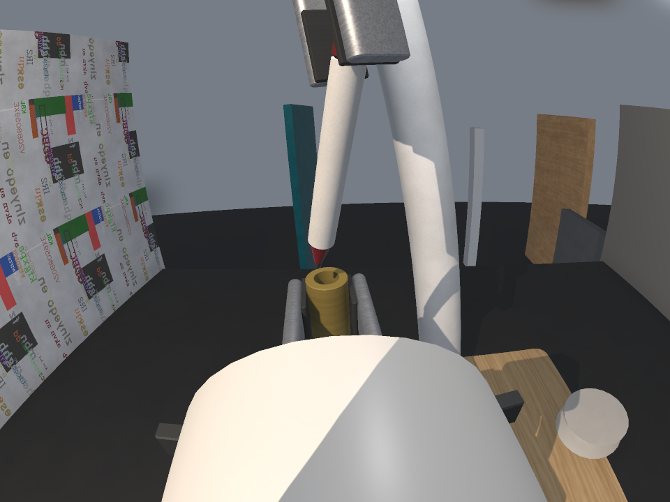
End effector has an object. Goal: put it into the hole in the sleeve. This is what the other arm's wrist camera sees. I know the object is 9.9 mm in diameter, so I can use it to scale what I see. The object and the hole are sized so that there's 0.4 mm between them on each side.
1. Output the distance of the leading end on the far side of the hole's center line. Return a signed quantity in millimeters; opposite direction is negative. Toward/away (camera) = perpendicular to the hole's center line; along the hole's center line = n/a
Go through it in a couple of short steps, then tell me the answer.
Leading end at (317, 268), hole at (326, 277)
Gap along the axis ≈ 7.2 mm
Pushed straight in, it lands at (318, 283)
Its miss has a component of 5.4 px towards the camera
Scale that way ≈ 1.28 px/mm
Offset = 5.4 / 1.28 = 4.2 mm
Final answer: -4.2

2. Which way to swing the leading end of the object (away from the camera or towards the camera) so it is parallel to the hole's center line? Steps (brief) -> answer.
If it were straight, the object would be seen about 60° from end-on
It's seen about 45° from end-on
Its tail end leans 60 - 45 = 15° towards the camera, so its leading end points away from the camera
Final answer: Towards

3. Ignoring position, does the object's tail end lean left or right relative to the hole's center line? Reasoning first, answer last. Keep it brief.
Leading end at (317, 268)
50 mm back along its center line: (334, 153)
If it were straight, that would be at (304, 141)
The difference has a component of 27.2 px right
At about 3.09 px/mm, that's 27.2 / 3.09 = 8.8 mm
Its tail end leans asin(8.8 / 50) = 10° that way, so its leading end points left
Final answer: Right

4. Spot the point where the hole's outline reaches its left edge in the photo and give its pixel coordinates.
(313, 278)

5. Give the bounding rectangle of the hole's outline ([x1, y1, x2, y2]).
[313, 270, 339, 284]

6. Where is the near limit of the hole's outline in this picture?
(327, 284)

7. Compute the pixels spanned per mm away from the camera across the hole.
1.2

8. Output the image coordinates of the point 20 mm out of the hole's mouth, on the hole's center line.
(322, 234)

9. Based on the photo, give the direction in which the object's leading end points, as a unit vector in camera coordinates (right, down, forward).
[-0.13, 0.74, 0.66]

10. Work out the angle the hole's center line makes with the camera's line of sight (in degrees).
58°
